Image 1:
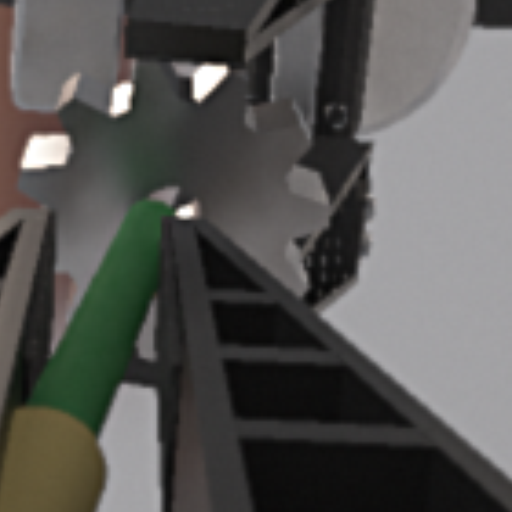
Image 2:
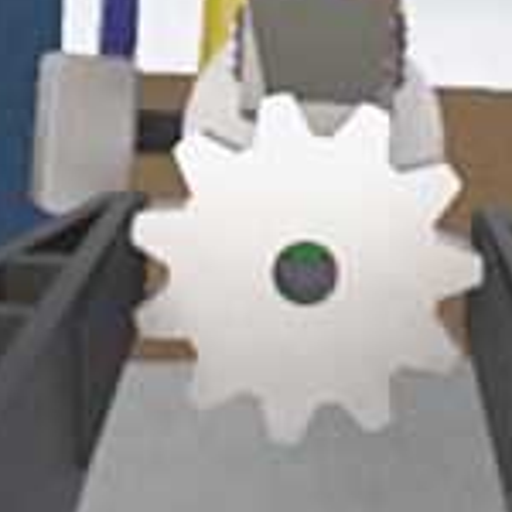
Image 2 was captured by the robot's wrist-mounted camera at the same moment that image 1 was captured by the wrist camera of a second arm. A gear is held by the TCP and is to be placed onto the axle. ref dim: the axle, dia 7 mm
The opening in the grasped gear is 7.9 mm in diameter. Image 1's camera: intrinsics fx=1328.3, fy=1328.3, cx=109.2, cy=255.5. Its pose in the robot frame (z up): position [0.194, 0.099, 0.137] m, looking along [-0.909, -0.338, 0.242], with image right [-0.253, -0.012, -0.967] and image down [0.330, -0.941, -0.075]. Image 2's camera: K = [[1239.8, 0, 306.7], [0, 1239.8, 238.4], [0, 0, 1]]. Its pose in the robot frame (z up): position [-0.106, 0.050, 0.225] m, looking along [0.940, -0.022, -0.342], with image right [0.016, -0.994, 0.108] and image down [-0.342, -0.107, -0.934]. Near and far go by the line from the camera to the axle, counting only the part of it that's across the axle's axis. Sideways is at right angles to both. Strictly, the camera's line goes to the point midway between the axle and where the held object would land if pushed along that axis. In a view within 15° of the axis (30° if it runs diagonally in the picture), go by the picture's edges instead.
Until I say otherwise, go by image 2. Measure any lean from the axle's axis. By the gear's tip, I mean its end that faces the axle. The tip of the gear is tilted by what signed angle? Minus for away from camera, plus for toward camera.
-8°

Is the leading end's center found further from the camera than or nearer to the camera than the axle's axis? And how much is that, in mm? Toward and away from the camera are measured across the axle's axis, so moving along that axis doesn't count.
1.9 mm further

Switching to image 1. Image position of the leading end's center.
(171, 218)

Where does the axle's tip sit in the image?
(152, 225)

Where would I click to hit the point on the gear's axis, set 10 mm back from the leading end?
(171, 193)

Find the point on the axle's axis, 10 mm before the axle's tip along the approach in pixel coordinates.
(163, 201)

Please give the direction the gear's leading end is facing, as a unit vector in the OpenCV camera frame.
[-0.04, 0.35, -0.93]

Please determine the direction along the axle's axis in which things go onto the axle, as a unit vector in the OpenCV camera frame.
[-0.17, 0.33, -0.93]

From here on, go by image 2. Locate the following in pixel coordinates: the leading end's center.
(306, 255)

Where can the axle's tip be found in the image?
(306, 231)

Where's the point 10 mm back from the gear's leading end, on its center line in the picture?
(305, 267)

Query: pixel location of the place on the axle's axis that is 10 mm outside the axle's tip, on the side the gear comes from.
(306, 253)

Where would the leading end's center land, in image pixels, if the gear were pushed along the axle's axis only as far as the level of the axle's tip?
(306, 246)

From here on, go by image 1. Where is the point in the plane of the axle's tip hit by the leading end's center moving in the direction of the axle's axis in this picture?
(167, 228)

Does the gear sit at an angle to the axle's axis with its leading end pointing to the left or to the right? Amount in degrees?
7° right

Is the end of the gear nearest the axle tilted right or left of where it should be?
right
